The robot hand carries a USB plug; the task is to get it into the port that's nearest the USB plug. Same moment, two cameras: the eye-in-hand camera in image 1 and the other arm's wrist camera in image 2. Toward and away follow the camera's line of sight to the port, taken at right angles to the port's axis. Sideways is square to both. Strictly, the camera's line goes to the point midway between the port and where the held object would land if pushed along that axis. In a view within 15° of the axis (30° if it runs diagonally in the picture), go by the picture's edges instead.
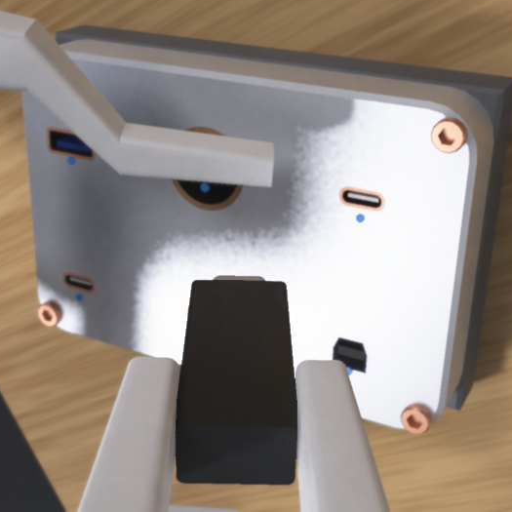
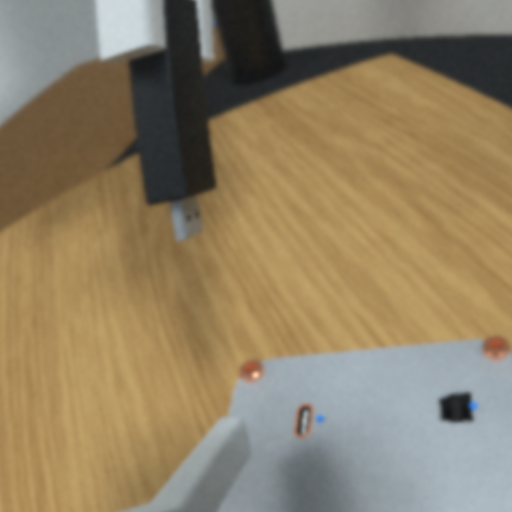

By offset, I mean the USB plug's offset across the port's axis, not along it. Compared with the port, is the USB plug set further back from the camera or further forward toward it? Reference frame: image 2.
Further back
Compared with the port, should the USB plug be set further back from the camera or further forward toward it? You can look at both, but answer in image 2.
Further forward
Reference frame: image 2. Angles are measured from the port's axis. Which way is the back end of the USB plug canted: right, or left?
It's canted right.
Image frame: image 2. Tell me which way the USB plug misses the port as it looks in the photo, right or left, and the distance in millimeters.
Left, 4.2 millimeters
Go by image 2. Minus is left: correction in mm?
4.2 mm
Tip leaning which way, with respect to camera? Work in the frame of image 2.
Toward the camera.
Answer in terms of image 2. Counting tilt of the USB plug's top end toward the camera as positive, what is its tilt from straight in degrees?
-24°
